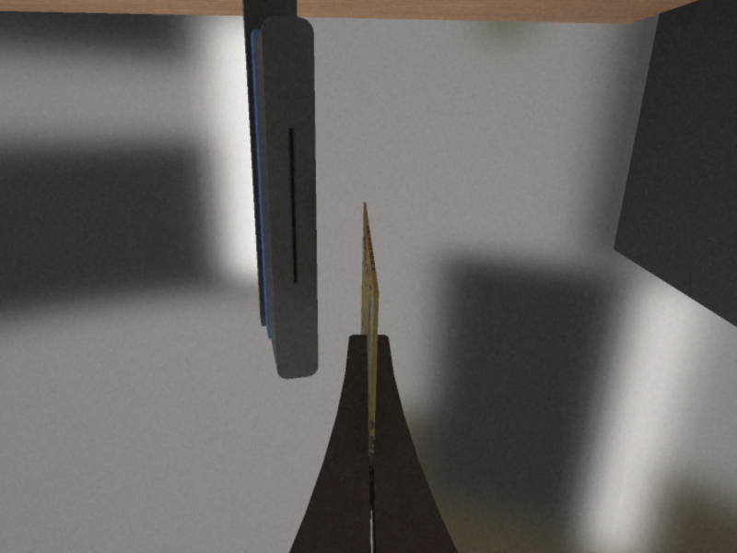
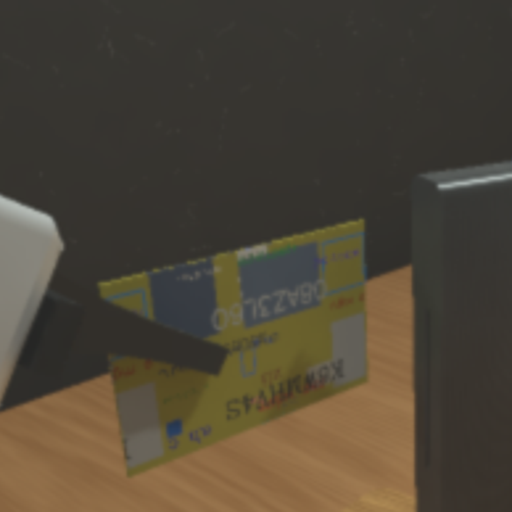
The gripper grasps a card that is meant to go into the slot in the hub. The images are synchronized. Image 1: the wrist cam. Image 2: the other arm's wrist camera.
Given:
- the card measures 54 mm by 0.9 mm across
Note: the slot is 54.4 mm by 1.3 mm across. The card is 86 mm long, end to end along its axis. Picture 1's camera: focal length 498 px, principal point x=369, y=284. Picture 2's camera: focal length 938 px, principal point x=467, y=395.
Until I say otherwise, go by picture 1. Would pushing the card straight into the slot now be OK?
Not yet. Tilt the card's tail end 13° right, pivoting on its tip. Move the card 23.0 mm left and 24.1 mm up in the image. Then slide it straight in.
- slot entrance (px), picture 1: x=293, y=209
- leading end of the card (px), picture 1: x=363, y=276
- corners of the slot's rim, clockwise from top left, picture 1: x=289, y=131, x=293, y=131, x=297, y=279, x=294, y=280
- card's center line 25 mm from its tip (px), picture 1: x=364, y=302
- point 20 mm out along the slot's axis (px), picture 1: x=301, y=222
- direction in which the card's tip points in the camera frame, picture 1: [-0.04, -0.35, 0.94]
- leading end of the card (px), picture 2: x=365, y=304
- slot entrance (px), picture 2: x=426, y=392
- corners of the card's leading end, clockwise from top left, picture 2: x=362, y=224, x=364, y=225, x=368, y=378, x=366, y=377
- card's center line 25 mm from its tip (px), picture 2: x=302, y=324
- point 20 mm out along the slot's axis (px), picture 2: x=370, y=408
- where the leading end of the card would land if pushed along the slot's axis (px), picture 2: x=387, y=299
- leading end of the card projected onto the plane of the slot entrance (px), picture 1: x=357, y=269
